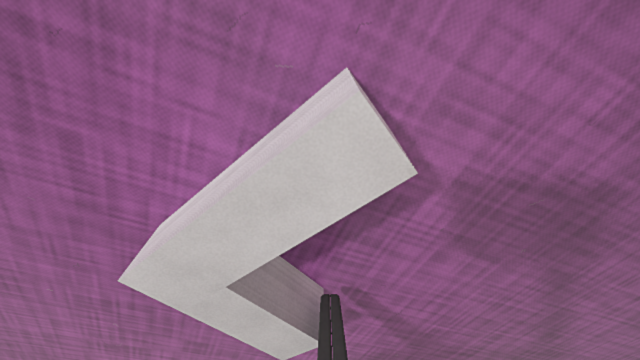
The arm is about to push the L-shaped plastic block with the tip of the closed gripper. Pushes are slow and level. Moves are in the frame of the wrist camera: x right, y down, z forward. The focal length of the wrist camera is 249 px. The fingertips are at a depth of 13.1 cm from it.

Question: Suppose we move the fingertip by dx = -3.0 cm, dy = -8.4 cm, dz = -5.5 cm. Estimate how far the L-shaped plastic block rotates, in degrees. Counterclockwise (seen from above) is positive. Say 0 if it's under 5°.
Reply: 33
